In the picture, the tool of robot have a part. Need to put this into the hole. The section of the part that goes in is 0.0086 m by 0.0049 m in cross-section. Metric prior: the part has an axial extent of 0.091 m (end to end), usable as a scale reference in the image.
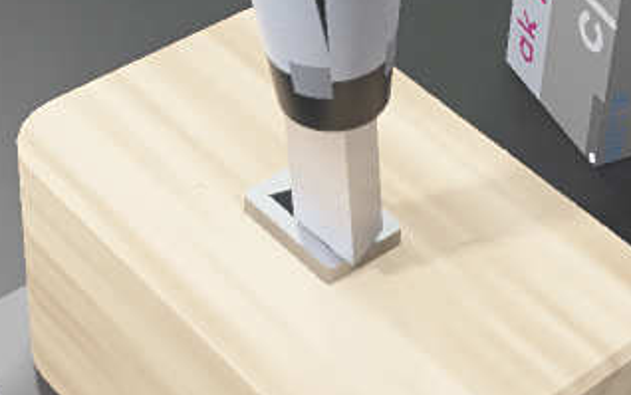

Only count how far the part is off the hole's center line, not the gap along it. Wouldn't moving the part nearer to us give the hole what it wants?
No
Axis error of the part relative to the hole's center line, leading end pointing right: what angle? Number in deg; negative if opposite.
5
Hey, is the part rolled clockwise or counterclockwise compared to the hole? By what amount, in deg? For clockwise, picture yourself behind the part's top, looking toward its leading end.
counterclockwise, 1°
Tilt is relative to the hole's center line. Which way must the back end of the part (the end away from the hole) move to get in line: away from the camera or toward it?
Away from the camera
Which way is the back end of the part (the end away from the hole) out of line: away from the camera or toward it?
Toward it
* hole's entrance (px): (322, 209)
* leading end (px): (343, 229)
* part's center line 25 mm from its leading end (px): (328, 28)
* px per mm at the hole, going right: 10.5
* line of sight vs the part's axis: 43°
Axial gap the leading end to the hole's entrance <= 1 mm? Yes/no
yes
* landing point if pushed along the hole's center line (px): (343, 233)
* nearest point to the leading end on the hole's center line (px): (322, 205)
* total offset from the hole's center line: 3.8 mm
